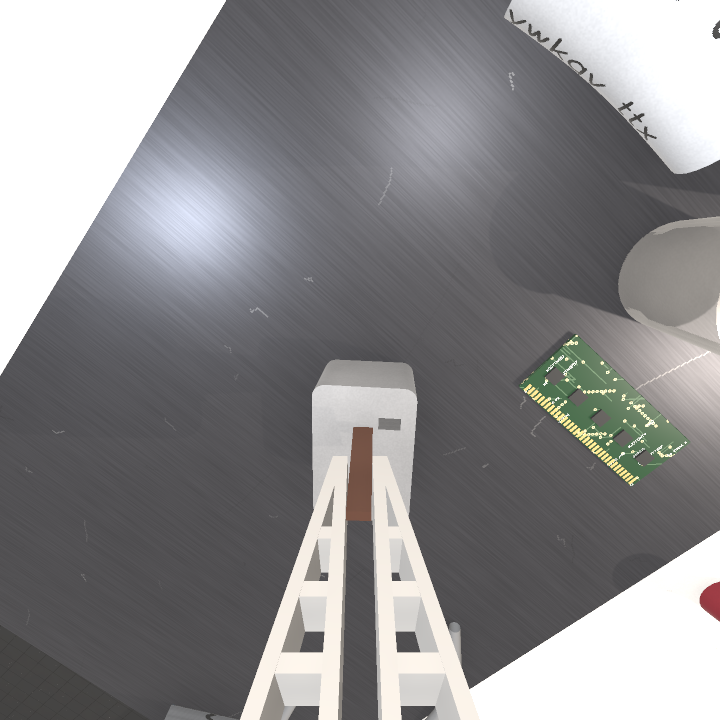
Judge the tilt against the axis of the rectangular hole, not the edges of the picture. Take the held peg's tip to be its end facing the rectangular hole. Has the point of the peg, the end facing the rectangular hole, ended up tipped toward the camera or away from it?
Toward the camera

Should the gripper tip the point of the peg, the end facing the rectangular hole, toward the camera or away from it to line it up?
Away from it

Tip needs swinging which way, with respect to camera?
Away from the camera.

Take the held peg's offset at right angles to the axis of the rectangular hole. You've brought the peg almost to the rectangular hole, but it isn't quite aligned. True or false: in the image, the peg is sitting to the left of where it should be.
True

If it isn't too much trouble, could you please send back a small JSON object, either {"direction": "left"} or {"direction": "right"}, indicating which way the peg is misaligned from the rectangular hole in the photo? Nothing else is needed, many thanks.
{"direction": "left"}

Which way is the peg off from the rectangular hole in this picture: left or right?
left

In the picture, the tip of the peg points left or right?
left

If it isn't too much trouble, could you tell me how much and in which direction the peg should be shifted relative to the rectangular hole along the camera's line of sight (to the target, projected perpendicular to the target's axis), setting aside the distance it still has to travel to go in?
3.4 mm toward the camera

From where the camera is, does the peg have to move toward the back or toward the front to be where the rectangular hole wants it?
front

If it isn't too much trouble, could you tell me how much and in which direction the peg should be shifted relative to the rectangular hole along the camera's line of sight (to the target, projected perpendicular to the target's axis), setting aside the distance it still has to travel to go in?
3.4 mm toward the camera
